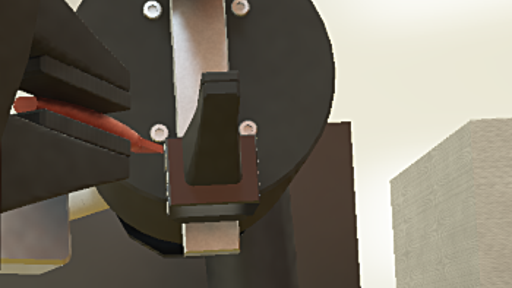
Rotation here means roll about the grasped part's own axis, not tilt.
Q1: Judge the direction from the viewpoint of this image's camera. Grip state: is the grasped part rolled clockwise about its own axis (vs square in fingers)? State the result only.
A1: Yes

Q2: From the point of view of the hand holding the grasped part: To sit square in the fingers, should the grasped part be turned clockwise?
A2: No
